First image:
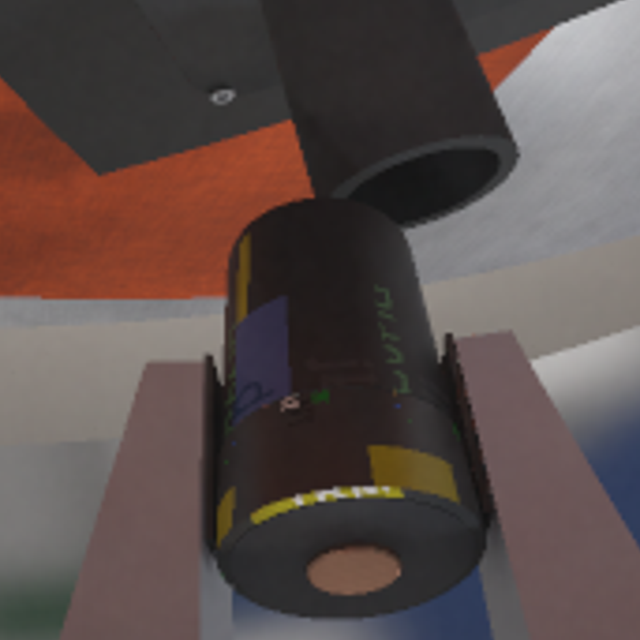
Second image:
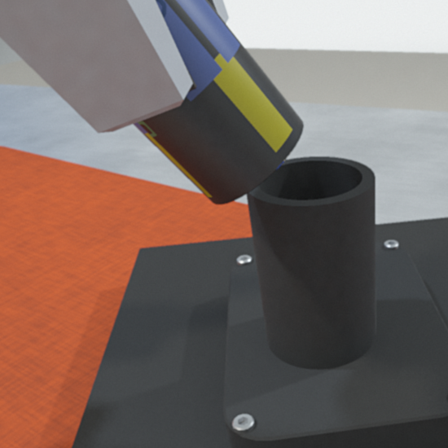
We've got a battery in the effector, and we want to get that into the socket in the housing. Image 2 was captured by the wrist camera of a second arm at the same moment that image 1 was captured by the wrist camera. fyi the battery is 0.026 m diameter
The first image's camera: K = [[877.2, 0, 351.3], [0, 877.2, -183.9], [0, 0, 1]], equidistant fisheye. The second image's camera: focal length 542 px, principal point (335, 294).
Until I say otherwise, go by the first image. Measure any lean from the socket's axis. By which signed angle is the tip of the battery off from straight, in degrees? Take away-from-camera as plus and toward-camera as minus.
+34°

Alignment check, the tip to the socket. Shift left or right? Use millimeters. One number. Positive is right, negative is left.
+17.9

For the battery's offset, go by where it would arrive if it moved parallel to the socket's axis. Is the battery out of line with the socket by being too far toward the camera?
Yes

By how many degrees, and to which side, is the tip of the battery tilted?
4° to the right

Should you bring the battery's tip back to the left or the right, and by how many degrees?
The left, 4°
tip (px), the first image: (320, 269)
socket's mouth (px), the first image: (421, 189)
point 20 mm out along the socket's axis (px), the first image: (463, 302)
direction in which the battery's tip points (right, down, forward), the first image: [-0.09, -0.15, 0.98]
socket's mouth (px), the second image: (310, 178)
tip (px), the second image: (257, 161)
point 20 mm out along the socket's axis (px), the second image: (304, 97)
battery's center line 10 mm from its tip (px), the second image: (224, 125)
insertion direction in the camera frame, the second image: [0.04, 0.83, 0.55]
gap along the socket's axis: 11.8 mm
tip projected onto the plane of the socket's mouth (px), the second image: (263, 211)
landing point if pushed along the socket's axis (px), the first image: (300, 197)
